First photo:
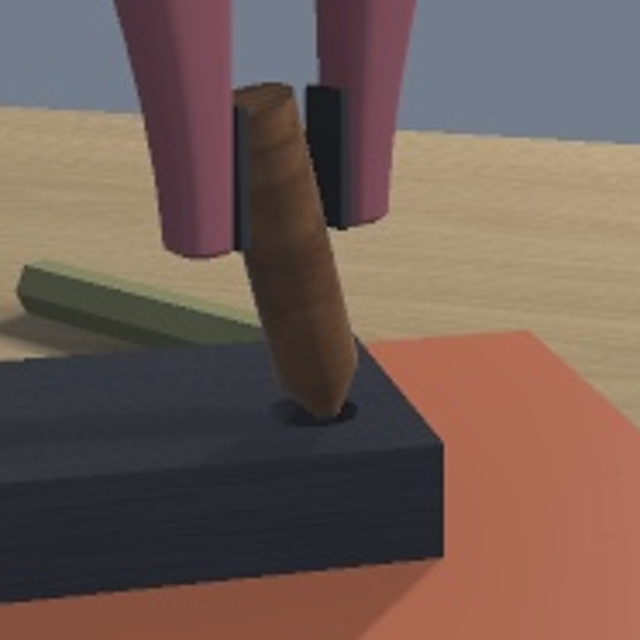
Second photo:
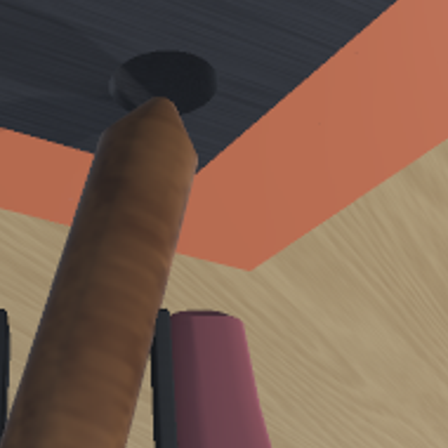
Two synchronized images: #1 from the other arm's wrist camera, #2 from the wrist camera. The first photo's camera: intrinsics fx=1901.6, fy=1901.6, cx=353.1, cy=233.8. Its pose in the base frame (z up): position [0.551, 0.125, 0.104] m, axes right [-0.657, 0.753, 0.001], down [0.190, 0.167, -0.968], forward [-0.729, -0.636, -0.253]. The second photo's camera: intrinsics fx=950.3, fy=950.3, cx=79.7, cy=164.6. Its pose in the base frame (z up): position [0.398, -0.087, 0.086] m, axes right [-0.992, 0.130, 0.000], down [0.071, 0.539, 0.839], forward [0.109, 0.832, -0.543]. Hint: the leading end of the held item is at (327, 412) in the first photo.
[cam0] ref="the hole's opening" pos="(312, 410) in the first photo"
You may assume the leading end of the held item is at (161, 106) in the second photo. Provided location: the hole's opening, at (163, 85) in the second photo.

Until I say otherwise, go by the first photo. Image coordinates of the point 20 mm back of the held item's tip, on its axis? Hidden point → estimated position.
(288, 256)

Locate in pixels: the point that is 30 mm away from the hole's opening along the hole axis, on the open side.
(311, 153)

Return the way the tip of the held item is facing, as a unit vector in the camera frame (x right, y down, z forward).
[0.21, 0.89, 0.41]

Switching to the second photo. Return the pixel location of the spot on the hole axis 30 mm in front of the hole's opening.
(181, 384)

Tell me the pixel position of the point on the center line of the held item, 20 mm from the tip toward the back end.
(110, 281)

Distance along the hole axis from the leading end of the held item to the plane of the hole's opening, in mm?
0.5 mm

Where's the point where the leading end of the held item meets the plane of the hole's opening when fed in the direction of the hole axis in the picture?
(161, 101)

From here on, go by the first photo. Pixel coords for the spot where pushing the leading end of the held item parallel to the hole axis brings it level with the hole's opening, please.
(327, 416)

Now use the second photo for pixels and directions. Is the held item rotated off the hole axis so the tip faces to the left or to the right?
right

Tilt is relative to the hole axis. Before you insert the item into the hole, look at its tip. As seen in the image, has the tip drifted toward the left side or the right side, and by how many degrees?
The right side, 15.4 degrees

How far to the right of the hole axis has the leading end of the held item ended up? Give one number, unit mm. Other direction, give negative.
-0.3

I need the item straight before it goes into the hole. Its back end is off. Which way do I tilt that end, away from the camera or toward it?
Away from the camera.

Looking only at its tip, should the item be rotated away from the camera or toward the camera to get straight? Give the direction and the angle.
Toward the camera, 2.4°

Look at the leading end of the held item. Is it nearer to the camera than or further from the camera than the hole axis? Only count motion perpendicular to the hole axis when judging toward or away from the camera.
further
